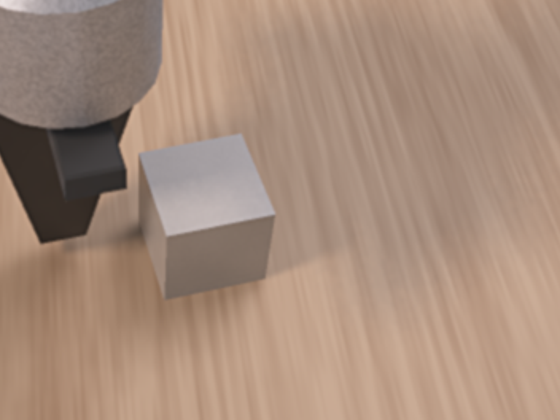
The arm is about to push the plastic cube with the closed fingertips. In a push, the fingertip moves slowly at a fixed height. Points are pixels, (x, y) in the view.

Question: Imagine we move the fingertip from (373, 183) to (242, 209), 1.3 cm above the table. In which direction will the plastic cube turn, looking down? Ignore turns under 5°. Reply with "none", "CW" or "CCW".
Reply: none
